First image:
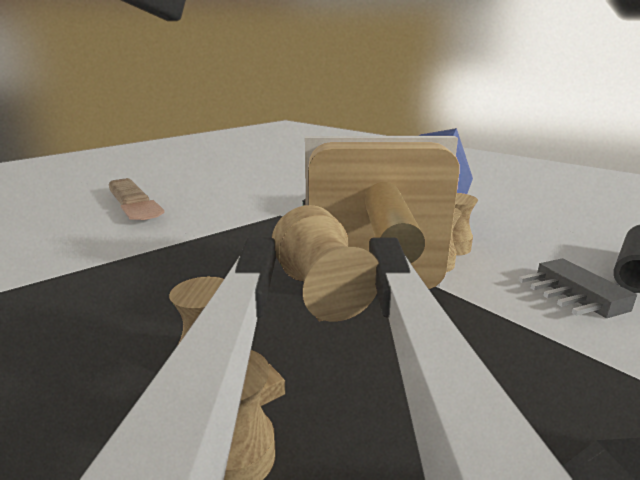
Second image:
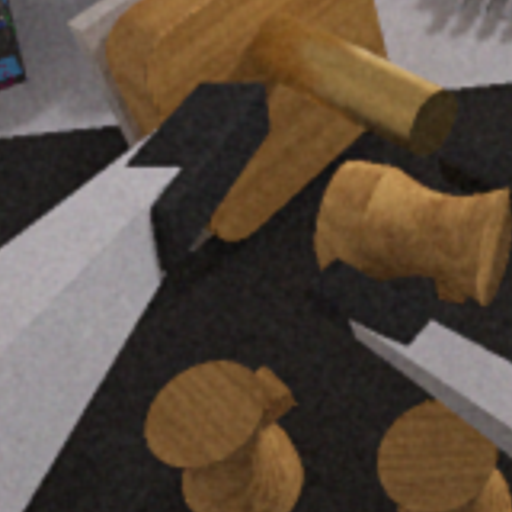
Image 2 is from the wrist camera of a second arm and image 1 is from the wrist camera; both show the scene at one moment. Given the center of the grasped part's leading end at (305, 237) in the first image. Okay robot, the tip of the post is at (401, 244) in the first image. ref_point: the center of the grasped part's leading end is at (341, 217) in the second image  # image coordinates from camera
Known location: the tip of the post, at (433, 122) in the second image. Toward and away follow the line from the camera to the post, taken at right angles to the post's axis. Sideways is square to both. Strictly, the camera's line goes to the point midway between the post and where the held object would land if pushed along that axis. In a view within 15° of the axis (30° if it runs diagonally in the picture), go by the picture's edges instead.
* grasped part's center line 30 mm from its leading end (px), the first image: (340, 282)
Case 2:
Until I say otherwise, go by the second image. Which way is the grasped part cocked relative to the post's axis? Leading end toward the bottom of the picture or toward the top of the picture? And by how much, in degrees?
down, 16°
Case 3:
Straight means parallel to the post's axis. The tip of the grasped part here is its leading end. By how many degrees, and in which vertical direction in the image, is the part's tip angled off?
16° down
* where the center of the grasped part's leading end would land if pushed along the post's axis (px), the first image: (305, 232)
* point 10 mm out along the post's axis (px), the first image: (406, 257)
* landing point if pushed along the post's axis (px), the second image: (325, 207)
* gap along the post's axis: 5 mm
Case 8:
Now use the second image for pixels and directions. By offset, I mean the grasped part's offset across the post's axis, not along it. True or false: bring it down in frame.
False
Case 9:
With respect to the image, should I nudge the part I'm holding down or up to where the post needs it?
up
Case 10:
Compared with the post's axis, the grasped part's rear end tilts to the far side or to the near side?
far side
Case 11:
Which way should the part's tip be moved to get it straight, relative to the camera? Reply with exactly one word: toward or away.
away
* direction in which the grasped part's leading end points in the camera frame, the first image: [-0.34, -0.40, 0.85]
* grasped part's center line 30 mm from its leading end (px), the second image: (487, 245)
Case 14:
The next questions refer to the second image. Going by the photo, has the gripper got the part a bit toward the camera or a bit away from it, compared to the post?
A bit toward the camera, 20 mm.
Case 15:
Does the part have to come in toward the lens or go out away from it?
out
